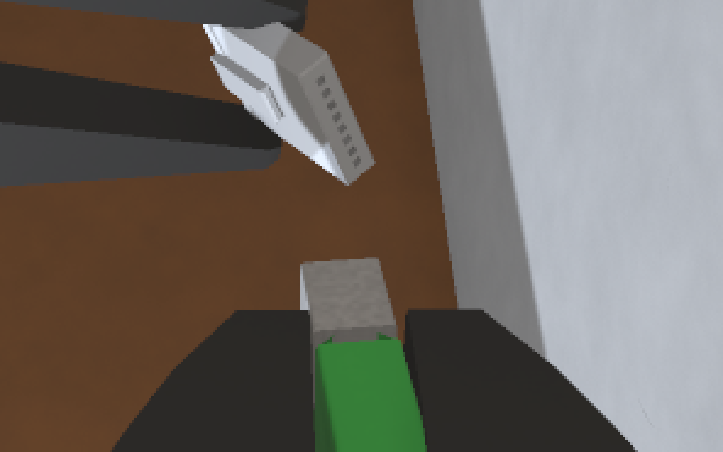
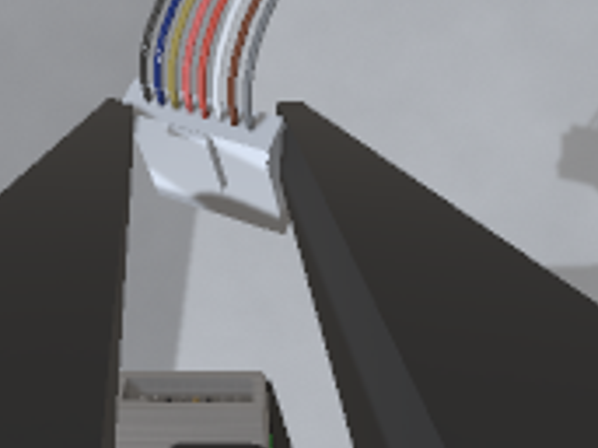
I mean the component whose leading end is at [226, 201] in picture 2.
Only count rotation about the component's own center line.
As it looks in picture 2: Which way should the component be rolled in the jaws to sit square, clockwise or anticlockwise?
Anticlockwise
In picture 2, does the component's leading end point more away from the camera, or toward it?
Away
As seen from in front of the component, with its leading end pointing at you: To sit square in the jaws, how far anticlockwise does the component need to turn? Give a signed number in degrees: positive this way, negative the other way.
-25
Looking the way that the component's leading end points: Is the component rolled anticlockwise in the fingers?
No
